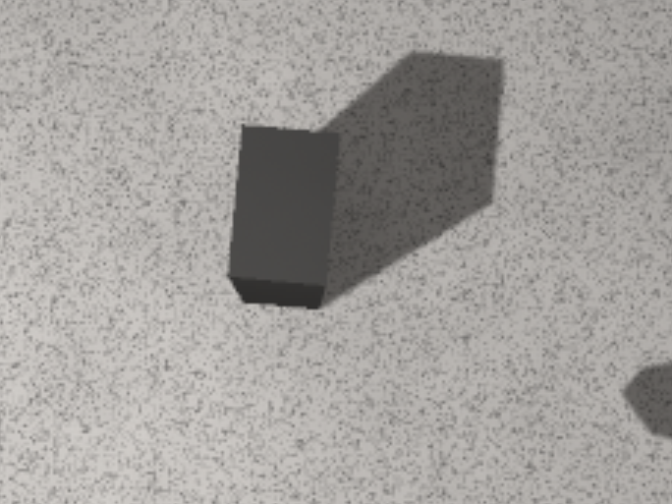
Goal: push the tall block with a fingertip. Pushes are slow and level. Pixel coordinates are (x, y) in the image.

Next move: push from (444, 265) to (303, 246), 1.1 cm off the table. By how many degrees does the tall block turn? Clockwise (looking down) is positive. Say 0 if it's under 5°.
0
